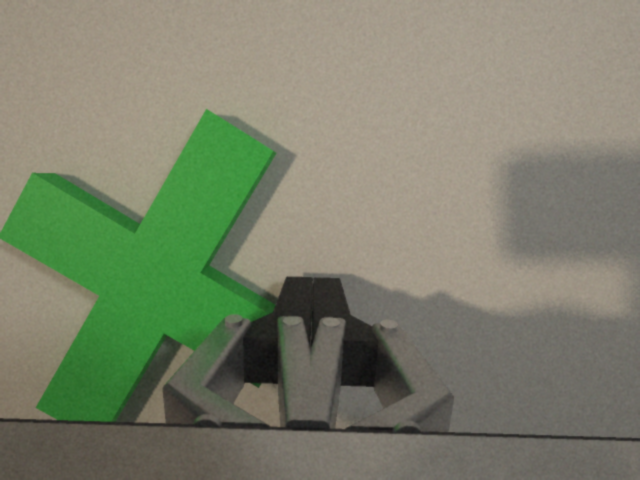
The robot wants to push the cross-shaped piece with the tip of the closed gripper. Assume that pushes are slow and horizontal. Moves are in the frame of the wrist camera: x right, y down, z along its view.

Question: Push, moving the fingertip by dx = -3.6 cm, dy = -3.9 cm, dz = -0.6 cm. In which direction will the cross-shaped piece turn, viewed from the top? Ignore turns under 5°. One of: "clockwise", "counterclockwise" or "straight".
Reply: counterclockwise

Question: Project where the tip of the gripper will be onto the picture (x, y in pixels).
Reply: (202, 179)
